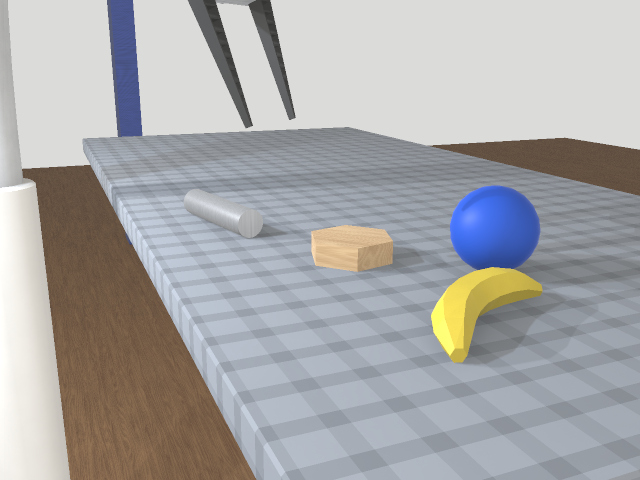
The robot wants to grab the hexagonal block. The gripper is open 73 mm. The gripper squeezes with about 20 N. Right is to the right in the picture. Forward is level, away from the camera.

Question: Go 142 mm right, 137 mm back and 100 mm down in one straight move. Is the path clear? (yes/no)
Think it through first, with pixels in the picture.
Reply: Path of the gripper's tip: (272, 122) to (465, 290)
Height above the table: 118 mm to 18 mm
After 211 mm, a finger hits the banana at (444, 296).
Answer: no
